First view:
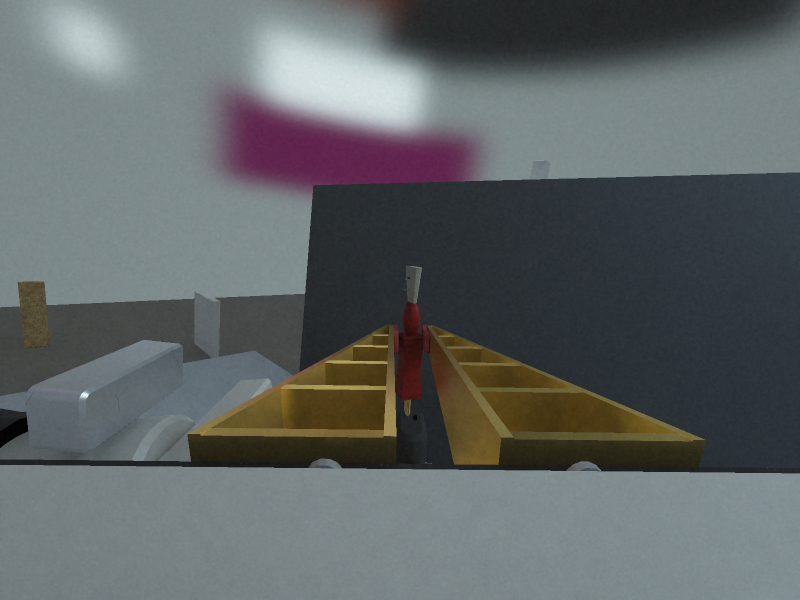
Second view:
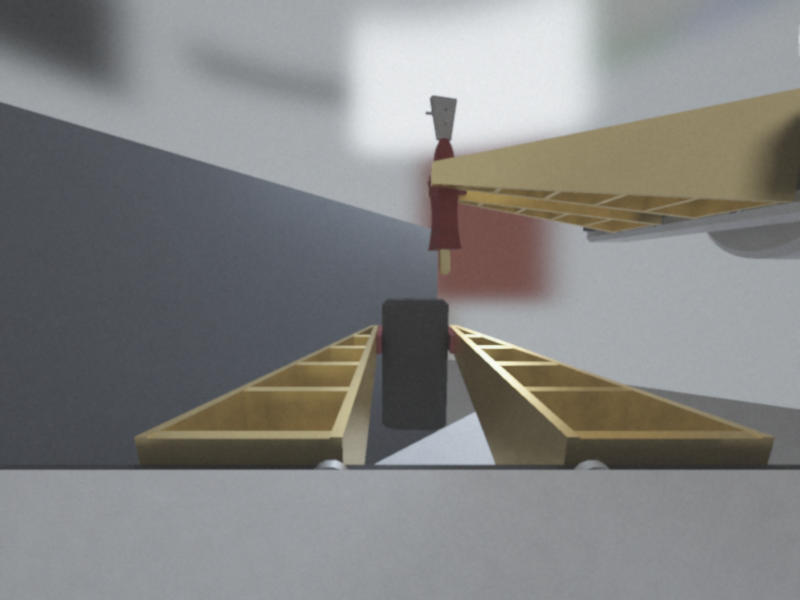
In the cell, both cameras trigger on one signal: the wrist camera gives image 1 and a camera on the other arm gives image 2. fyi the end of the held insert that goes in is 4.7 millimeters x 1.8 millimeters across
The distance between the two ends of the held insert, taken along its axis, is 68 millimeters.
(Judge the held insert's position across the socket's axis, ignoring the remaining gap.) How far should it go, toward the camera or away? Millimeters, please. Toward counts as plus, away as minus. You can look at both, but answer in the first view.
-15.3 mm
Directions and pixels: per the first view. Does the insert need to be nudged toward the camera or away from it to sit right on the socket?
Away from it
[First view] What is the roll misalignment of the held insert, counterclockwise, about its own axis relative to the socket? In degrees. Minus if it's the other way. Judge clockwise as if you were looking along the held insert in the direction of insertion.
+18
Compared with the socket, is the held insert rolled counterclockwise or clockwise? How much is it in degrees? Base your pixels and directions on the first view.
Counterclockwise, 18 degrees
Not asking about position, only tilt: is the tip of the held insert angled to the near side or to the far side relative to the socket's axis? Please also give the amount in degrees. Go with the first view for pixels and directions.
Near side, 1 degree
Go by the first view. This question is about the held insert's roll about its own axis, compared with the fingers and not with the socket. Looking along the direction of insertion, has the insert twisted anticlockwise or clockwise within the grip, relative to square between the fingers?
anticlockwise
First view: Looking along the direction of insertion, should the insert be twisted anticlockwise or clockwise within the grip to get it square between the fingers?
clockwise
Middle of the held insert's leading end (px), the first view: [407, 414]
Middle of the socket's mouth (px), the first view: [414, 417]
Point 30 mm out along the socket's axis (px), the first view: [416, 362]
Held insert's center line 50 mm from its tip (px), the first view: [411, 308]
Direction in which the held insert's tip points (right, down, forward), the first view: [-0.03, 0.98, 0.17]
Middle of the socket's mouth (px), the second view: [408, 298]
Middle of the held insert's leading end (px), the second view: [444, 274]
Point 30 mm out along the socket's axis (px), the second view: [408, 227]
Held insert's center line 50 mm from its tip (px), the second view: [443, 148]
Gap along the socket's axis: 10.5 mm
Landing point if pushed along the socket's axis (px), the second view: [444, 299]
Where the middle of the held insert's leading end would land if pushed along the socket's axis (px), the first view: [406, 434]
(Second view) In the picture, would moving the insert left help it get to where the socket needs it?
Yes
